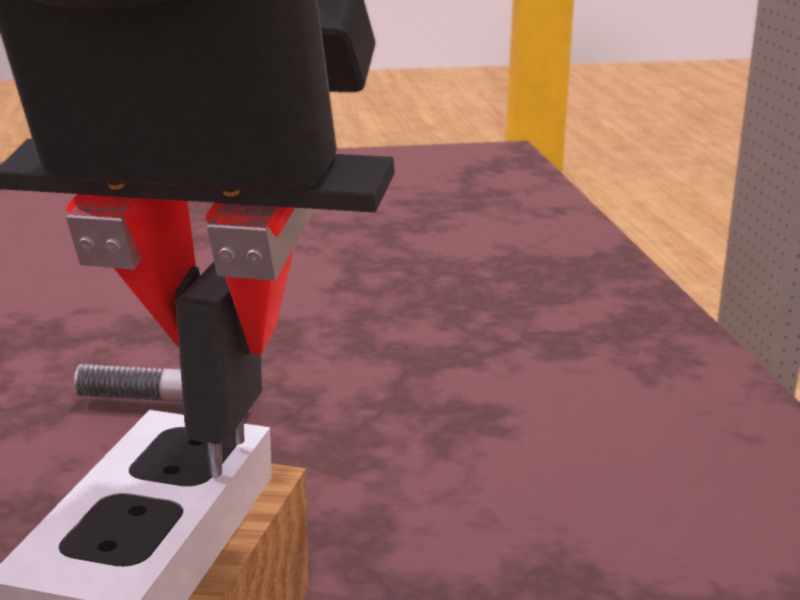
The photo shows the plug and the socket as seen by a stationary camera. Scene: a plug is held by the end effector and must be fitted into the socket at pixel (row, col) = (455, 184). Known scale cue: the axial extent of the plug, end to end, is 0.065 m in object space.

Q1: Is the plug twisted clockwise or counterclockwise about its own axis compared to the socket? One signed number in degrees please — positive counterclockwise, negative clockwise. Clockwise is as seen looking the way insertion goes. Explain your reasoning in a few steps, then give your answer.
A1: Across its tip, its midline runs from (221, 456) to (233, 458)
Matched to the socket, that would run from (221, 456) to (233, 458)
So it's rolled about 0°
=> 0
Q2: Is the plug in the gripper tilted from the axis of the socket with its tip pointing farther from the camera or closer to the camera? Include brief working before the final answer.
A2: If it were straight, the plug would be seen about 59° from end-on
It's seen about 55° from end-on
Its top leans 59 - 55 = 4° closer to the camera, so its tip points farther from the camera
=> Farther
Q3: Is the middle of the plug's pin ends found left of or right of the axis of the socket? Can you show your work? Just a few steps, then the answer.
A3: Tip at (227, 457), socket at (184, 455)
Gap along the axis ≈ 1.7 mm
Pushed straight in, it lands at (227, 462)
Its miss has a component of 42.6 px right
Scale that way ≈ 3.1 px/mm
Offset = 42.6 / 3.1 = 13.7 mm
=> Right
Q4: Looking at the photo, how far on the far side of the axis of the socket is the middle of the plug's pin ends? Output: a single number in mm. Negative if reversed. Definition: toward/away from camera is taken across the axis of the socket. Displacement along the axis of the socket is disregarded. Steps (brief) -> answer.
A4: Tip at (227, 457), socket at (184, 455)
Gap along the axis ≈ 1.7 mm
Pushed straight in, it lands at (227, 462)
Its miss has a component of 10.7 px closer to the camera
Scale that way ≈ 1.56 px/mm
Offset = 10.7 / 1.56 = 6.9 mm
=> -6.9
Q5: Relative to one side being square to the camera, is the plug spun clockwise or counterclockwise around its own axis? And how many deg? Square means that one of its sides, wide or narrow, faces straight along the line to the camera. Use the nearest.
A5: Clockwise, 24°
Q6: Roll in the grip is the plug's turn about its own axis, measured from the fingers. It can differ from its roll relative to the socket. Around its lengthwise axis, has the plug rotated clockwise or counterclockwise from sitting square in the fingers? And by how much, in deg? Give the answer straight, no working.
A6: 0°
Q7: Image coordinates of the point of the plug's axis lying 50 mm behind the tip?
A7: (220, 323)
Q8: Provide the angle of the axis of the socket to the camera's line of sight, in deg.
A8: 60°
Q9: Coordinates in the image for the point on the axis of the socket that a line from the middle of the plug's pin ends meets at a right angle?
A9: (184, 450)
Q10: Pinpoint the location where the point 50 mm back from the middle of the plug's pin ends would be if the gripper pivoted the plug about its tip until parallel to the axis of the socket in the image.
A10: (219, 317)
